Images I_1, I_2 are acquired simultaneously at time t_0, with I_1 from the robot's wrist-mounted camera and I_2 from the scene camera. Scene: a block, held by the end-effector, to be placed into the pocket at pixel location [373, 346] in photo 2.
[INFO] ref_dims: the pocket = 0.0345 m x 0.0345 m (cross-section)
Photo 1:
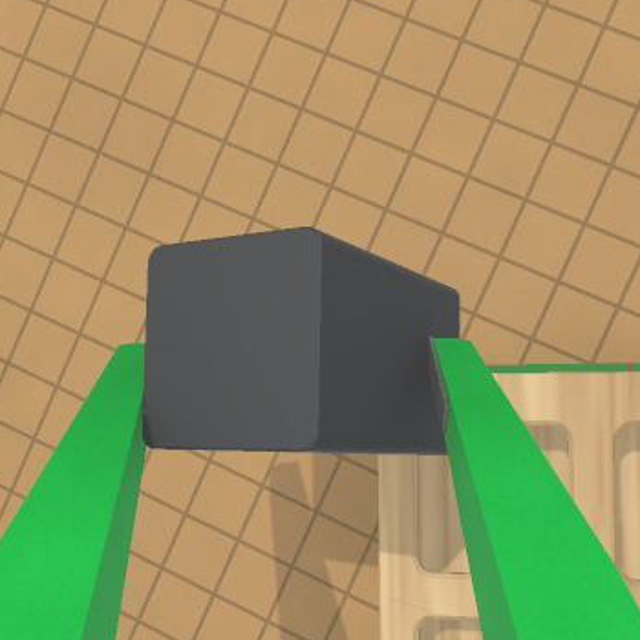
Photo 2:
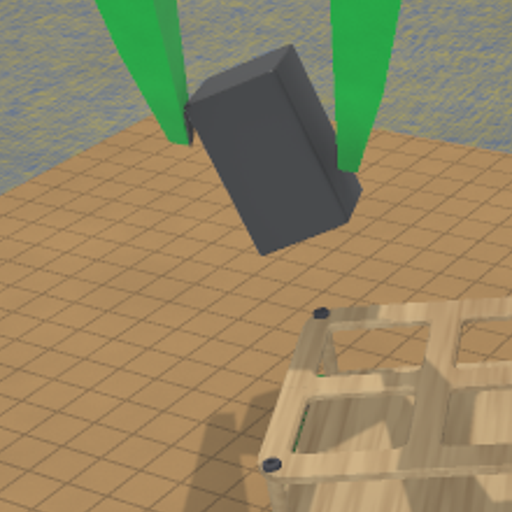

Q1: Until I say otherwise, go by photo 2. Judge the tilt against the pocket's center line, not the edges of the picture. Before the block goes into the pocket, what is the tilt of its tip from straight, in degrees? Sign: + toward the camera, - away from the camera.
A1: +8°
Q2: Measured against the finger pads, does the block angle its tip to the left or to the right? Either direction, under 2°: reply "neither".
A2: right
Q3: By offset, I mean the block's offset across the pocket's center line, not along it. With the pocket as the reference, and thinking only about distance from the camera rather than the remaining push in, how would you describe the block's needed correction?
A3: Closer to the camera
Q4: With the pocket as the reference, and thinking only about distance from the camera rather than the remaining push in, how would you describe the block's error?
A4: Further from the camera than the target
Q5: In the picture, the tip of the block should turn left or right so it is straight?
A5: left
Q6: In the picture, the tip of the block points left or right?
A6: right
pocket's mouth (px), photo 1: [491, 500]
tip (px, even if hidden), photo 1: [384, 372]
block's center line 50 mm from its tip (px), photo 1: [240, 344]
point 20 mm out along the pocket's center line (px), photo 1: [487, 511]
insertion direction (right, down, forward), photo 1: [0.23, 0.03, 0.97]
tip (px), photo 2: [312, 222]
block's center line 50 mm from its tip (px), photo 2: [244, 85]
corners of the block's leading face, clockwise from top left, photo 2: [279, 222], [363, 189], [347, 223], [260, 257]
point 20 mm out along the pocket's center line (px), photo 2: [364, 291]
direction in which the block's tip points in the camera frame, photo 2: [0.39, 0.83, 0.40]
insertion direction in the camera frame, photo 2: [0.10, 0.85, 0.52]
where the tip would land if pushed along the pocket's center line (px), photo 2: [327, 307]
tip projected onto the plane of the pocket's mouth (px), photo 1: [405, 375]
